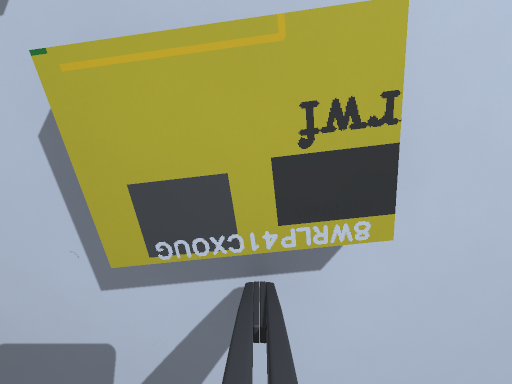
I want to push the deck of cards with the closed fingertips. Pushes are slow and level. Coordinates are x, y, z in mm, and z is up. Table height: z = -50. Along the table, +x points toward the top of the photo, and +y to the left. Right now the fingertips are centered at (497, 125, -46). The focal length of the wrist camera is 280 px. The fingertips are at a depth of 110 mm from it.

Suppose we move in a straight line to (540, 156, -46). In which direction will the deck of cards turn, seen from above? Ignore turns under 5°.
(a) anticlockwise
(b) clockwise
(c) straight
b

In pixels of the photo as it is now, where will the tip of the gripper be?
(167, 184)
